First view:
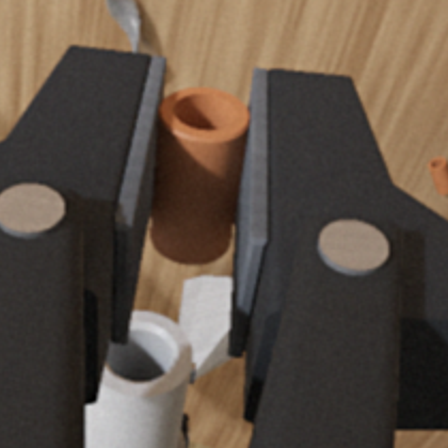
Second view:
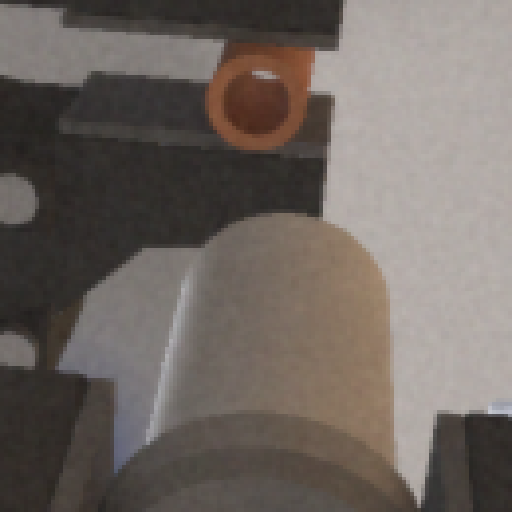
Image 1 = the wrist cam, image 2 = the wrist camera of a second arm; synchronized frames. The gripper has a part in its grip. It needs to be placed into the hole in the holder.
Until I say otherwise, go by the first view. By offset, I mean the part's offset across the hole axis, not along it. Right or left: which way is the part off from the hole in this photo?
It's off to the right.

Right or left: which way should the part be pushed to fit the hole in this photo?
It should be pushed to the left.

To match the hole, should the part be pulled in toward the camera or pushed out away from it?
Pushed out

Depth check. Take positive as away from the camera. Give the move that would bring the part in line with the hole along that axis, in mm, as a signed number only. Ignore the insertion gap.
+3.9
